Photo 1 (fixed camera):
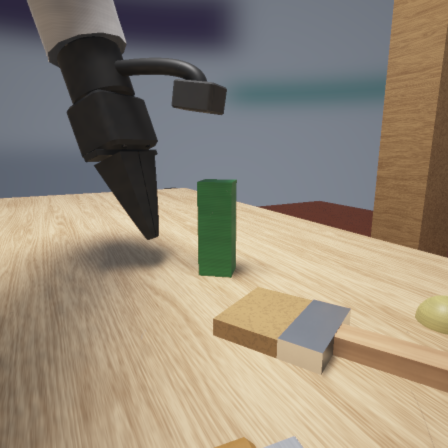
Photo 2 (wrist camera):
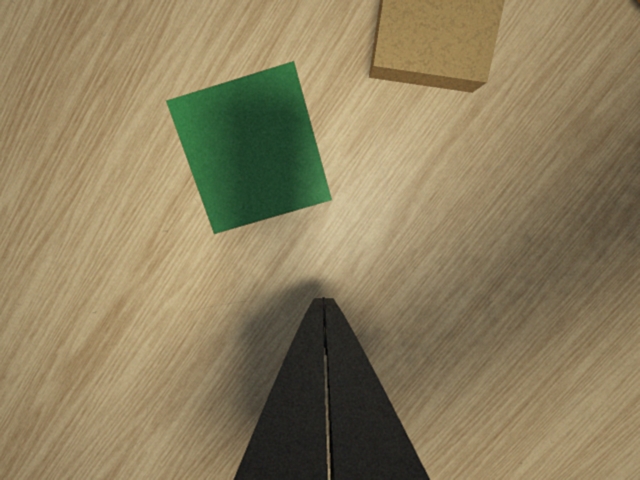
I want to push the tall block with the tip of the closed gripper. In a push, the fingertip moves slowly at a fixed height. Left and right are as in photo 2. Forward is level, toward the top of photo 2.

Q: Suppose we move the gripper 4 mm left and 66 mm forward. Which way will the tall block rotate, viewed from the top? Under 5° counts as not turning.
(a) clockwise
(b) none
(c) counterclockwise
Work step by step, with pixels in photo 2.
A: The push goes from (323, 302) to (315, 173).
In photo 2, it goes mostly up.
The center of mass is at (281, 174). Projected to the push's height, it's at (285, 178).
The push's line passes right of the center of mass.
Pushing up, right of the center of mass, turns it counterclockwise.
Answer: c
